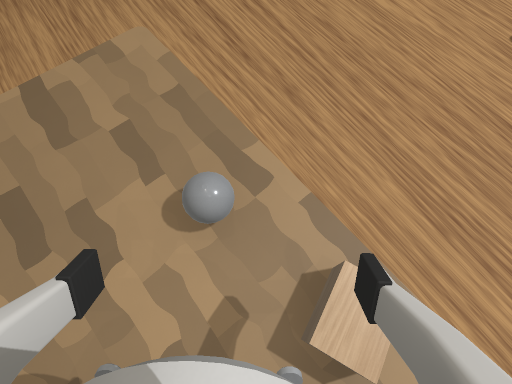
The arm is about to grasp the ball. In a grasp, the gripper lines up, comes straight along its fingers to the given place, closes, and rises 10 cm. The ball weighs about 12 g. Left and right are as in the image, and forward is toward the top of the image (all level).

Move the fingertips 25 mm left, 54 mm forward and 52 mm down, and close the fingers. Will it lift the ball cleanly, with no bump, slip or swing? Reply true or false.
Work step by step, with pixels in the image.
Open fingertips: [120, 194] and [279, 197]
Their height above the table: 20 mm
Way in: clear.
The fingers overlap it by 15 mm from their tips.
Width at the pads: 33 mm
Once gripped, the pads press on it about 15° from head-on.
Weight: about 12 g
Center of mass: [208, 197]
The pads can hold that.
Answer: true
